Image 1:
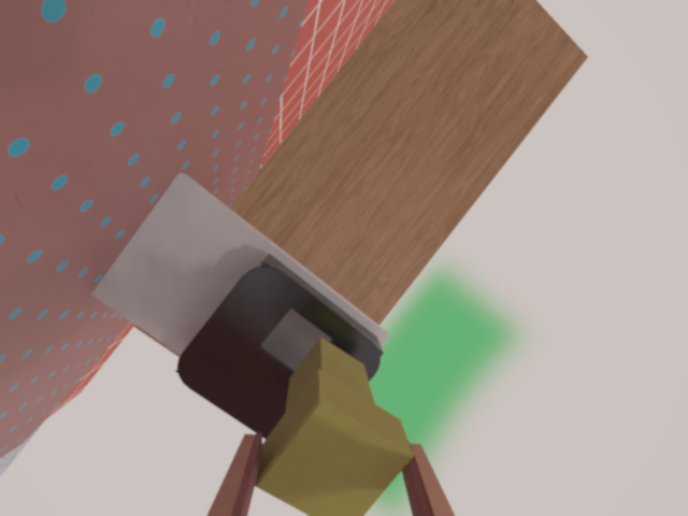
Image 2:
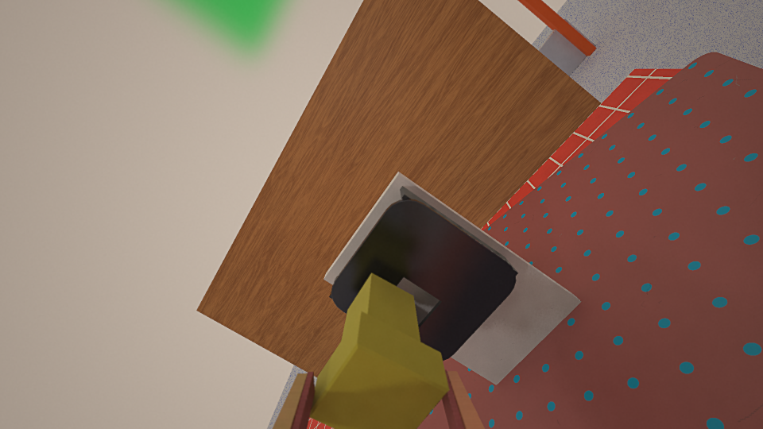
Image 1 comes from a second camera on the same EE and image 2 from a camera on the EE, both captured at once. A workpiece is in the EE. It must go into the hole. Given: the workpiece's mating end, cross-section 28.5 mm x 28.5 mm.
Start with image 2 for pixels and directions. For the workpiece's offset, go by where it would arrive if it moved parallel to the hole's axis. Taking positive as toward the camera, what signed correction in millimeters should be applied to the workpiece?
-10.6 mm
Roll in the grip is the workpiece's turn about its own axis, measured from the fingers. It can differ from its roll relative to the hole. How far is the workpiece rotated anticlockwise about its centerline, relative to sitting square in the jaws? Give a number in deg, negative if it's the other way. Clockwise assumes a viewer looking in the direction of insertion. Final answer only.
-31
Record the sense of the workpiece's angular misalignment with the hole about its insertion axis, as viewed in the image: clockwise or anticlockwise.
anticlockwise
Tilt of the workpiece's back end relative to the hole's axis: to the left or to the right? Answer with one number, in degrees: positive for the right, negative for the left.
0
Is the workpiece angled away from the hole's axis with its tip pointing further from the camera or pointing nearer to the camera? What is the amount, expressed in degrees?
0 degrees
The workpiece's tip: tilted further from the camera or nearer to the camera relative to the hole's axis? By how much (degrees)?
0 degrees
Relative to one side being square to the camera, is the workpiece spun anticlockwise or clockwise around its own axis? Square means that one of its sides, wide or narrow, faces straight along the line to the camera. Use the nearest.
clockwise
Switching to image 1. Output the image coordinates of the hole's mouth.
[295, 343]
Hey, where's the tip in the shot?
[327, 371]
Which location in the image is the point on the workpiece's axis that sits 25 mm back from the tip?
[328, 396]
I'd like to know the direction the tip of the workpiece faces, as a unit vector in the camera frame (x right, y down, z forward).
[-0.05, -0.21, 0.98]
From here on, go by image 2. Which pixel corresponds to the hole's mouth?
[408, 306]
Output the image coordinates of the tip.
[380, 302]
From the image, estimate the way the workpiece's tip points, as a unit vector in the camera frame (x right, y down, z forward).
[0.02, -0.30, 0.95]
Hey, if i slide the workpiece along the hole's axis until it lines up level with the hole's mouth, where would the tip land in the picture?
[380, 292]
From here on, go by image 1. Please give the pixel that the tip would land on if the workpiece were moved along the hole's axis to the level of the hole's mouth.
[326, 361]
